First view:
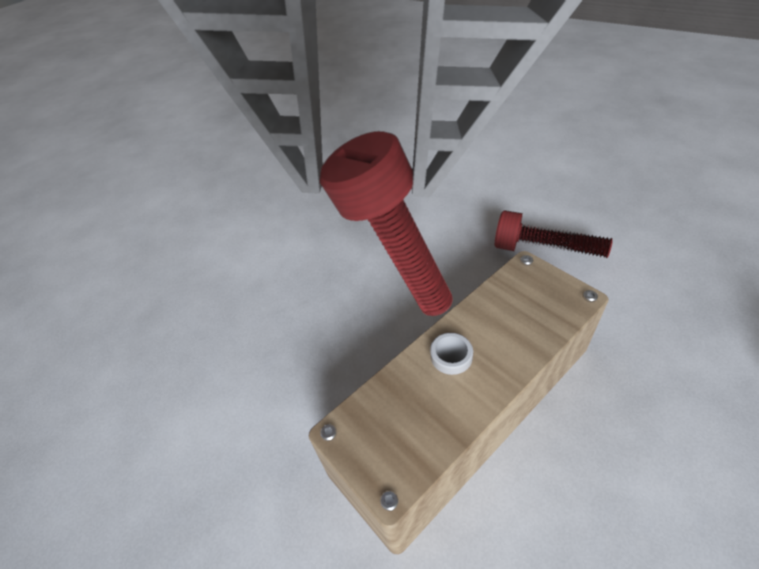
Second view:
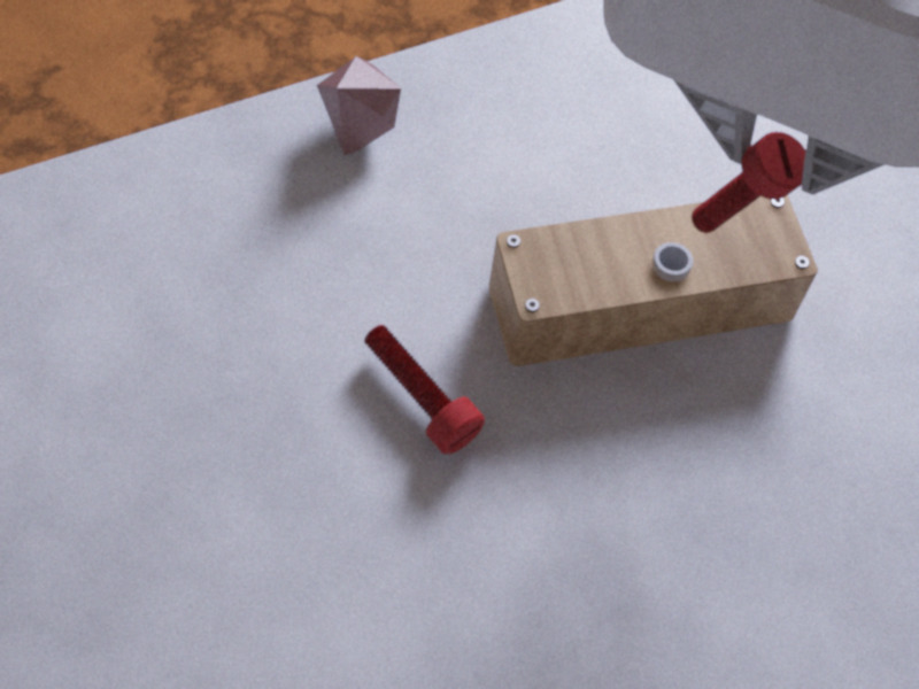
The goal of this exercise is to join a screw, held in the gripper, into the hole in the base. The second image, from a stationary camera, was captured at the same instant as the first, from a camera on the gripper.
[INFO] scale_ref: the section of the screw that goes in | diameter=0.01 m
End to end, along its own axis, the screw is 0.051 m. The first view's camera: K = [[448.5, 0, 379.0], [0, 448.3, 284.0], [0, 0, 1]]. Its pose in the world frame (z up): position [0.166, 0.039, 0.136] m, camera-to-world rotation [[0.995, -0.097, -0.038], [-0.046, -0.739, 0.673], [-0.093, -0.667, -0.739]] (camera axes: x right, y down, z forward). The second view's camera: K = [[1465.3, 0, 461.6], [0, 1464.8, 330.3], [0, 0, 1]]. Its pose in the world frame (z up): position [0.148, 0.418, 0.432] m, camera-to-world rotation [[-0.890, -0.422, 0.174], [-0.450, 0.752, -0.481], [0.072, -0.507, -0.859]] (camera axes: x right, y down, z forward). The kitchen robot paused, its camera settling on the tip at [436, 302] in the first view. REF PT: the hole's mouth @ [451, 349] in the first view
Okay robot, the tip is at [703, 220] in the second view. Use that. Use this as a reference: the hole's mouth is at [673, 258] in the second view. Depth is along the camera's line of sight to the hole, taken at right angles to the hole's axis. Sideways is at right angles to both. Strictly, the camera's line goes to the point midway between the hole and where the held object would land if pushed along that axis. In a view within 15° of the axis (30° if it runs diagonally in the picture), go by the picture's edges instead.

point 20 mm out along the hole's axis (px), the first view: [453, 311]
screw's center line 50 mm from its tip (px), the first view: [357, 158]
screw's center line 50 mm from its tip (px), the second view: [783, 159]
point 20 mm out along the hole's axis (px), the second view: [685, 225]
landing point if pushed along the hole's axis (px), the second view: [687, 262]
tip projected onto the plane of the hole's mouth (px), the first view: [436, 353]
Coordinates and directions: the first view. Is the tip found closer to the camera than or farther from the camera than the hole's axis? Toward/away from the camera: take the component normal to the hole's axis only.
closer
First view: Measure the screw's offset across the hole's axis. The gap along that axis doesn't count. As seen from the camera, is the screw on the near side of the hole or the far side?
near
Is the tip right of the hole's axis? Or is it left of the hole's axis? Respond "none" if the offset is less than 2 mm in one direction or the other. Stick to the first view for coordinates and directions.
left
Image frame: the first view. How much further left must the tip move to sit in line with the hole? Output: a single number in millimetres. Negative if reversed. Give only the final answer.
-4.8
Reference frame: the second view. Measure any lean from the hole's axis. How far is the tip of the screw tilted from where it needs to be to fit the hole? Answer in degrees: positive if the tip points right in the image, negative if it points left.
-19°
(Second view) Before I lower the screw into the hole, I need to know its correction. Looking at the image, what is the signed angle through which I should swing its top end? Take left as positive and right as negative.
19°
